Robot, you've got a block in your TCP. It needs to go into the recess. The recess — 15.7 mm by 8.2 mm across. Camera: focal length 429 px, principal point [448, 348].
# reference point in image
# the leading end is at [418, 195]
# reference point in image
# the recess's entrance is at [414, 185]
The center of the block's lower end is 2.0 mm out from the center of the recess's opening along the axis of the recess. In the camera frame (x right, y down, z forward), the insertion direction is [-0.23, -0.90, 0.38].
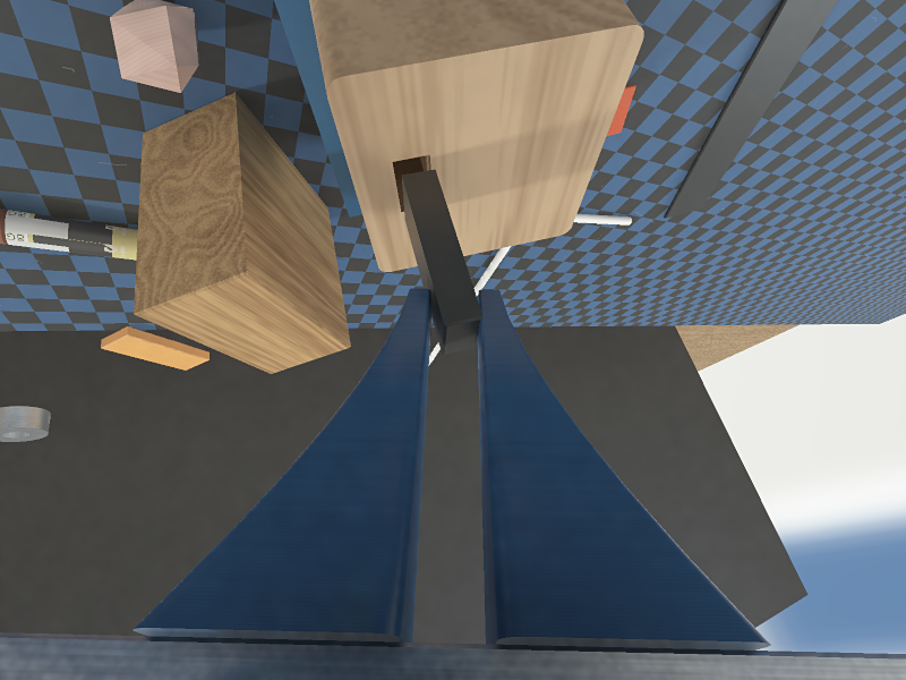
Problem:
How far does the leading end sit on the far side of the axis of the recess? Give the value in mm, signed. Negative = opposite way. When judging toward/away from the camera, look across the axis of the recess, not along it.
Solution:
1.2
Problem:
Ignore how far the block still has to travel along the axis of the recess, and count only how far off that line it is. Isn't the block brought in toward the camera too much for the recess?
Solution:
No
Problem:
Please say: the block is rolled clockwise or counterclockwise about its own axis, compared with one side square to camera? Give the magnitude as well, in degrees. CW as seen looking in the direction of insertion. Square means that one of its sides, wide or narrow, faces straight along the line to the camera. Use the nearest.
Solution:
10.4° clockwise
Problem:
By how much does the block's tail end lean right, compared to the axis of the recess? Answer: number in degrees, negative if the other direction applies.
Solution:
1.0
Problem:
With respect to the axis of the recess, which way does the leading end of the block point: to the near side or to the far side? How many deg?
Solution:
1.4° to the near side
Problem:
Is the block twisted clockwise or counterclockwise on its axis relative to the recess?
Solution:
Clockwise
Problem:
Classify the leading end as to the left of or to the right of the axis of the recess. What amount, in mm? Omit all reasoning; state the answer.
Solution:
0.4 mm right
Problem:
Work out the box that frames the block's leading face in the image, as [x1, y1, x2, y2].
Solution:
[403, 169, 432, 217]
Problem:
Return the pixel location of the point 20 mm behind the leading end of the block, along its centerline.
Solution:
[440, 267]
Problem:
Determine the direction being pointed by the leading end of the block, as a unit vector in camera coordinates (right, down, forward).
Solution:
[-0.25, -0.90, 0.36]
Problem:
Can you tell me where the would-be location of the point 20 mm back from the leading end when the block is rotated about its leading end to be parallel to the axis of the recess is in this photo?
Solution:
[438, 266]
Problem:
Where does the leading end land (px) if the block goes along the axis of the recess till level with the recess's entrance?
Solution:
[417, 188]
